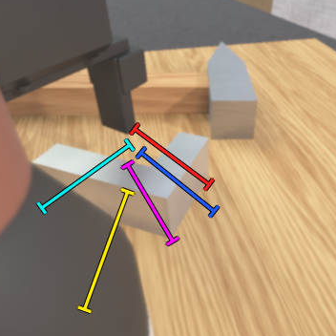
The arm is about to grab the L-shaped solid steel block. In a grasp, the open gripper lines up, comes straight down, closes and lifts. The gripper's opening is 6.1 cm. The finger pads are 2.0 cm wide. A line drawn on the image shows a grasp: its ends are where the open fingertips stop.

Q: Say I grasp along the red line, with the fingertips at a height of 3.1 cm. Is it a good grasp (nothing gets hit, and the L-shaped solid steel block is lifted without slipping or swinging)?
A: No.
